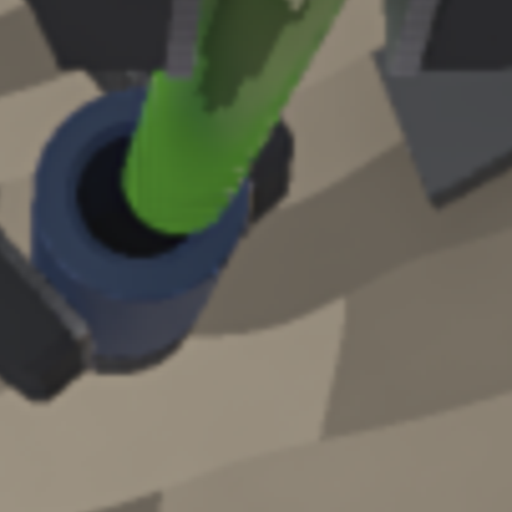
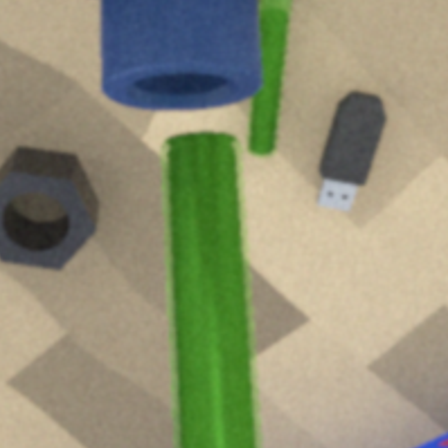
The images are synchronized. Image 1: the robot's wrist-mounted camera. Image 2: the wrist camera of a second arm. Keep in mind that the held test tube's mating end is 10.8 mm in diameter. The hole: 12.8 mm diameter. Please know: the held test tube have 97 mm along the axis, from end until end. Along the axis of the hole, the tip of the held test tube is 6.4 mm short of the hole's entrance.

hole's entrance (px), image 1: (140, 193)
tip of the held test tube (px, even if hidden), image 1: (178, 180)
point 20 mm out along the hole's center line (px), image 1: (152, 150)
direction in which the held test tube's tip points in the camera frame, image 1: [-0.02, 0.22, 0.98]
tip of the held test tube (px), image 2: (200, 140)
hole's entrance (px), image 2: (181, 90)
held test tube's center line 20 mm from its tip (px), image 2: (209, 290)
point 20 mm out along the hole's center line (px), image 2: (187, 237)
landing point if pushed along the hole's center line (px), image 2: (198, 94)
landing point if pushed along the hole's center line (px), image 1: (174, 193)
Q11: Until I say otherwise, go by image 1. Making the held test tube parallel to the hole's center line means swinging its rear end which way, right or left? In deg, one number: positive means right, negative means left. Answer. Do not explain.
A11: -1
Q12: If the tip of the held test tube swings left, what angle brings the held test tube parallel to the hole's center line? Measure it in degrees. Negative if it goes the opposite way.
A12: -1
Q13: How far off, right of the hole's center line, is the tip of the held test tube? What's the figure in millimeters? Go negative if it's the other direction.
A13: 3.4
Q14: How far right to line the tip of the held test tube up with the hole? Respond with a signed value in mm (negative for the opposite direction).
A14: -3.4
